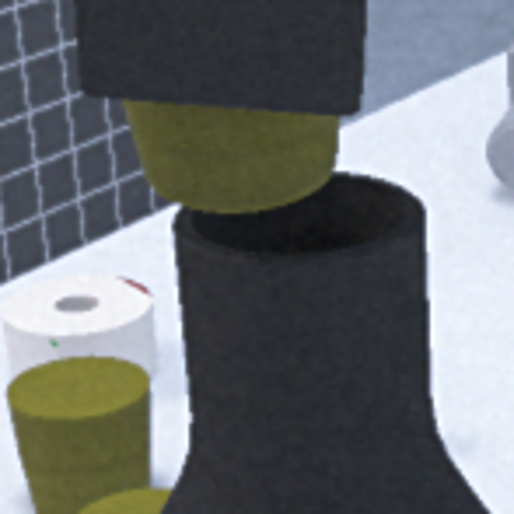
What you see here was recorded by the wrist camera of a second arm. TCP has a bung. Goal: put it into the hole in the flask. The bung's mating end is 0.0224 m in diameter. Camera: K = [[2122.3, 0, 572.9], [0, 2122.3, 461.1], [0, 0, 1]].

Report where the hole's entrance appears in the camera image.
[299, 212]
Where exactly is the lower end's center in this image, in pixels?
[241, 161]
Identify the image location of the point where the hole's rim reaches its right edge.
[407, 206]
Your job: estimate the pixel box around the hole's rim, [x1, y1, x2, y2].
[190, 175, 407, 254]
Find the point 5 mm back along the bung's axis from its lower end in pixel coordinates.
[236, 117]
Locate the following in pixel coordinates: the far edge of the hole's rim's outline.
[295, 175]
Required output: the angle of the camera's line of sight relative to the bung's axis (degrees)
60 deg
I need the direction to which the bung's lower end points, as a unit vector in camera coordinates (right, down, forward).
[0.00, 0.78, 0.63]
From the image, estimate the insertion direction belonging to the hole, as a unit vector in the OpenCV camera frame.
[0.00, 0.88, 0.47]
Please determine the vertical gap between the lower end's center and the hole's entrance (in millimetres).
9 mm
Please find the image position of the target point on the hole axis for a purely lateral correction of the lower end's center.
[294, 130]
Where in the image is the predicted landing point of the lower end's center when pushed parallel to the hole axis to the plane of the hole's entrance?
[248, 246]
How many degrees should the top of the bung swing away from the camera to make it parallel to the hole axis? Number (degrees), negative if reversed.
11
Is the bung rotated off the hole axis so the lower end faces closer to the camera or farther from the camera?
farther
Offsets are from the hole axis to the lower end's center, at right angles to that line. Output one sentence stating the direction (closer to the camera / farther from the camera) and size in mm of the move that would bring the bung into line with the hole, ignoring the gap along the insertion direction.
Move it 9 mm farther from the camera.
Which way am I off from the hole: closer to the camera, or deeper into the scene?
Closer to the camera.
